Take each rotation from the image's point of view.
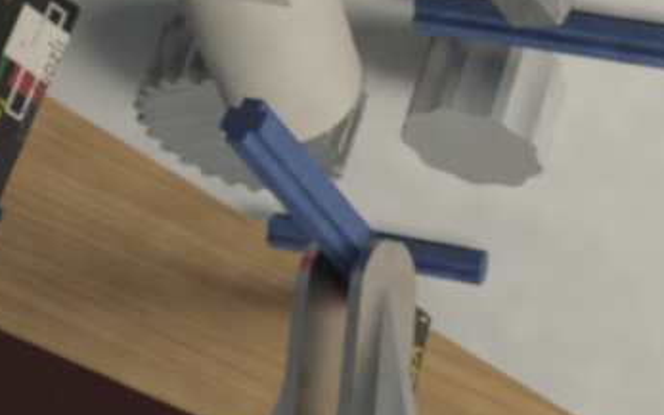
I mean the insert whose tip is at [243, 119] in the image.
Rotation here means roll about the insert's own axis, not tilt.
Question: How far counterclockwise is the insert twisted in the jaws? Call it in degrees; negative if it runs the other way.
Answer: -6
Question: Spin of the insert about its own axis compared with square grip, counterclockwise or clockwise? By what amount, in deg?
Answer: Clockwise, 6 deg
